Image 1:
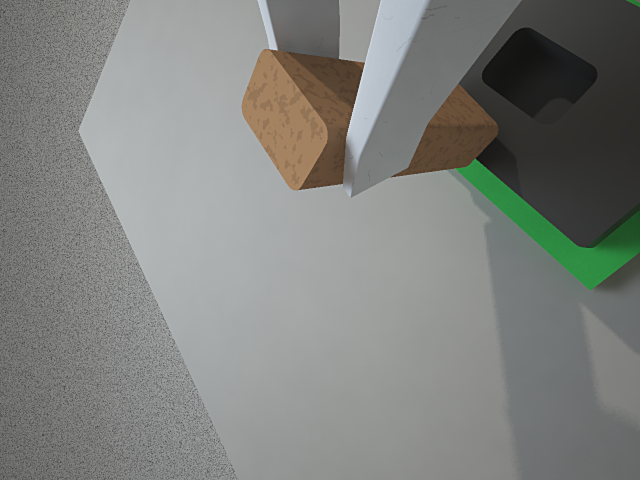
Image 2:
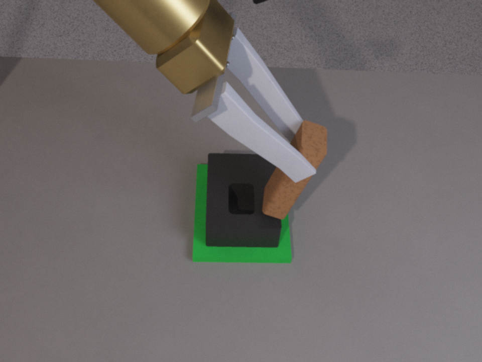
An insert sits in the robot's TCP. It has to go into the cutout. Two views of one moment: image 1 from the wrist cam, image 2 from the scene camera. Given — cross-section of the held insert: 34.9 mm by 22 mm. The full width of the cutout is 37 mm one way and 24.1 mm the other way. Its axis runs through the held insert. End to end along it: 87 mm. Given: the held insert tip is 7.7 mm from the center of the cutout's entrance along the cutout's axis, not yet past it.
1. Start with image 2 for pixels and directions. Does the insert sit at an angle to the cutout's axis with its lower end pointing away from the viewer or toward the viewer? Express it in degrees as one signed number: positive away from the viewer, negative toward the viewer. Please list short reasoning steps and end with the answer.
Lower end at (274, 202)
50 mm back along its center line: (296, 166)
If it were straight, that would be at (280, 165)
The difference has a component of 2.1 px away from the viewer
At about 0.87 px/mm, that's 2.1 / 0.87 = 2.4 mm
Its rear end leans asin(2.4 / 50) = 3° that way, so its lower end points toward the viewer
Final answer: -3
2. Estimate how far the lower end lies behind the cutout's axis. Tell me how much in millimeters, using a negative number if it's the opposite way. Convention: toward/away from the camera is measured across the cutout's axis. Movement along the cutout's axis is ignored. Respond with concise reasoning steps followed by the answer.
Image 2: lower end at (274, 202), cutout at (241, 198)
Image 1: lower end at (453, 121), cutout at (535, 75)
Let g be the gap along the axis, d the offset away from image 2's camera, and s the offset to the right in image 2
s ≈ 30.8 mm
In image 2 it looks -1.0 mm out along the axis: 0.63 g + 0.78 d - 0.03 s = -1.0
In image 1 it looks 1.8 mm out along the axis: 0.4 g - 0.89 d - 0.22 s = 1.8
Solving: g = 7.6 mm, d = -6.2 mm
Final answer: -6.2
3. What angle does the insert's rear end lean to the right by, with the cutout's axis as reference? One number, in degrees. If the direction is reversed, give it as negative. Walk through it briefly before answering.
Lower end at (274, 202)
50 mm back along its center line: (296, 166)
If it were straight, that would be at (280, 165)
The difference has a component of 16.5 px to the right
At about 1.18 px/mm, that's 16.5 / 1.18 = 14.0 mm
Its rear end leans asin(14.0 / 50) = 16° that way, so its lower end points to the left
Final answer: 16
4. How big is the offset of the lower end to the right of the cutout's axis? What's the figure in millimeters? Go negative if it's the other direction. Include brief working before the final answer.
Lower end at (274, 202), cutout at (241, 198)
Gap along the axis ≈ 7.7 mm
Pushed straight in, it lands at (273, 207)
Its miss has a component of 33.2 px to the right
Scale that way ≈ 1.08 px/mm
Offset = 33.2 / 1.08 = 30.7 mm
Final answer: 30.7
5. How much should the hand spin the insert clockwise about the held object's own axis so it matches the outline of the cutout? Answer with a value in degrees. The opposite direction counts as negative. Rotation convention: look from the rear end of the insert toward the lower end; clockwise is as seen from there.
-7
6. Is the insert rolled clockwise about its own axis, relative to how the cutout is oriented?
Yes
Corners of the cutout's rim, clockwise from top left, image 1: (522, 22), (604, 72), (548, 130), (476, 77)
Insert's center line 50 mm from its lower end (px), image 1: (371, 120)
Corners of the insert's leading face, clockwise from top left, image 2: (264, 184), (286, 191), (284, 220), (261, 213)
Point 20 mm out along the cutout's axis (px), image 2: (242, 184)
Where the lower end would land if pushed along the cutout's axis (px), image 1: (460, 125)
